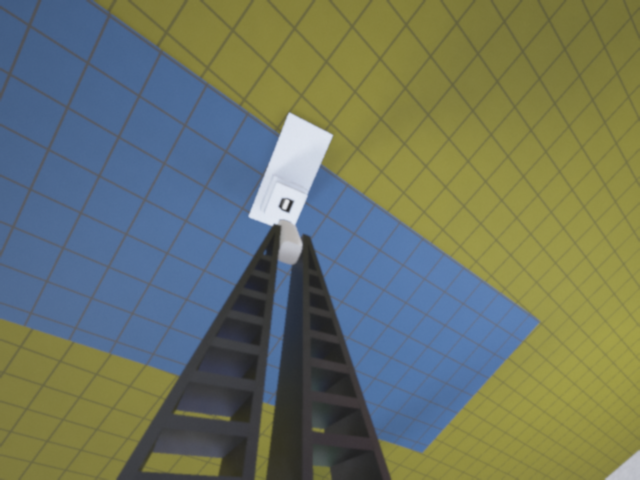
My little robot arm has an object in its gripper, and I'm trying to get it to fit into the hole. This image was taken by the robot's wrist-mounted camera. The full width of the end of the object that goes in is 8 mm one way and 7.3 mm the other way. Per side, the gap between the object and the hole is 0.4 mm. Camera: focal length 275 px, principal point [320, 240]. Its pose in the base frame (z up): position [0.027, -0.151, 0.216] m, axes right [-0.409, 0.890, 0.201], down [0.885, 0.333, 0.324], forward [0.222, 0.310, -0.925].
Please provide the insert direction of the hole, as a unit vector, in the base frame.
[0.00, 0.00, -1.00]

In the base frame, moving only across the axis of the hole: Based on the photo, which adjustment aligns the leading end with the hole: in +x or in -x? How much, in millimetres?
-x, 9 mm

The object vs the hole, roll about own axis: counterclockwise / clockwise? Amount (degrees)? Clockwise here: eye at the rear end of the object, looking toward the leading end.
0°

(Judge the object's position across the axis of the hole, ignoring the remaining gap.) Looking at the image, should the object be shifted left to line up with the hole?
No

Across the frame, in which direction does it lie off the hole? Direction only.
left

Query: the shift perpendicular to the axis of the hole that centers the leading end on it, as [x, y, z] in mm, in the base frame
[-9.0, -0.1, 0.0]

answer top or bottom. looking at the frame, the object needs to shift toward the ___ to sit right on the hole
top

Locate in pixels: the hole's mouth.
[285, 204]

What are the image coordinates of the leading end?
[283, 225]

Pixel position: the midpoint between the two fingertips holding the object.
[287, 237]

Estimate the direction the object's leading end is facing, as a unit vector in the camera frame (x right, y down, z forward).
[-0.18, -0.32, 0.93]

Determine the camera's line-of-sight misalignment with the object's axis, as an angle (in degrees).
16°

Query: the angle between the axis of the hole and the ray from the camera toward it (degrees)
13°

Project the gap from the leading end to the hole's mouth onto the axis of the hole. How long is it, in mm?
Hard to tell when looking along the axis: probably 5 to 25 mm. A side view would help.

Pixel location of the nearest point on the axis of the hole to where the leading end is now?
[288, 211]

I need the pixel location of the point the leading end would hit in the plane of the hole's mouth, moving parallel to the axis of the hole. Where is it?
[280, 217]
